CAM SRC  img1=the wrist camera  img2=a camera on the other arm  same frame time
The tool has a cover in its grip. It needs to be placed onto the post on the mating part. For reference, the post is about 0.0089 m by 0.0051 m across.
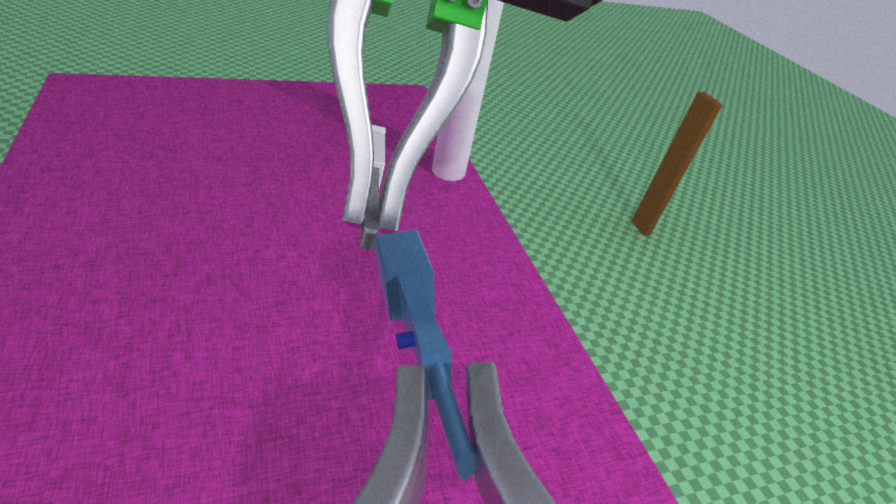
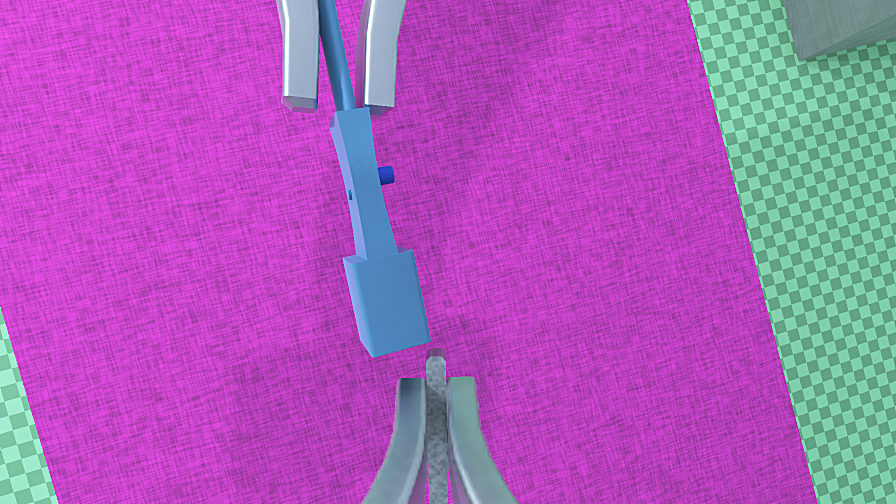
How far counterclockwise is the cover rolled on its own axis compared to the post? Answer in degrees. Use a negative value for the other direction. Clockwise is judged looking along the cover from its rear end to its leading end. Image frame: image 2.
+17
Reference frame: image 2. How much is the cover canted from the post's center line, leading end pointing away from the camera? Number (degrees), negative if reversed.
-1
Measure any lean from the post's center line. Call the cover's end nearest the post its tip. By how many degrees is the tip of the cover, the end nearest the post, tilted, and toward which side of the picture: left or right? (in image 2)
10° to the right
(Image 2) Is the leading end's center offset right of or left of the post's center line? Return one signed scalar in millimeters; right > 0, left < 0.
-10.8
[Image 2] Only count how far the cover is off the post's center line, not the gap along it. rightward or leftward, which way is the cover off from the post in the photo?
leftward
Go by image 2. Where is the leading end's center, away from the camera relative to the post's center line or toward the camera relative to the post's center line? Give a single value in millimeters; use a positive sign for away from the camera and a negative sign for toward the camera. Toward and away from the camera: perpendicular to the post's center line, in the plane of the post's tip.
+1.9
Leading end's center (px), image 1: (397, 254)
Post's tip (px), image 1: (368, 241)
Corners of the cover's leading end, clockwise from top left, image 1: (373, 235), (417, 228), (420, 271), (378, 278)
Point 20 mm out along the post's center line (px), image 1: (367, 272)
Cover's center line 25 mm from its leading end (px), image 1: (412, 298)
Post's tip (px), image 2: (435, 352)
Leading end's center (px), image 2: (394, 341)
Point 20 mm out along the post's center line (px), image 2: (434, 277)
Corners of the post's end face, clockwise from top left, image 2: (430, 348), (441, 347), (441, 356), (430, 356)
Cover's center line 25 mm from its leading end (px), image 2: (375, 249)
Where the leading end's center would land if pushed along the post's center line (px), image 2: (394, 351)
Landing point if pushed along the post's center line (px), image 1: (397, 250)
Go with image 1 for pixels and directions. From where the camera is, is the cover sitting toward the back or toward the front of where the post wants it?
back
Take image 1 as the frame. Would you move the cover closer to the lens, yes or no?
Yes
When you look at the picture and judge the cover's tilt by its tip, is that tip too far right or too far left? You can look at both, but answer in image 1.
The tip is too far left.
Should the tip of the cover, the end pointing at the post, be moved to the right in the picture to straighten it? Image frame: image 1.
Yes
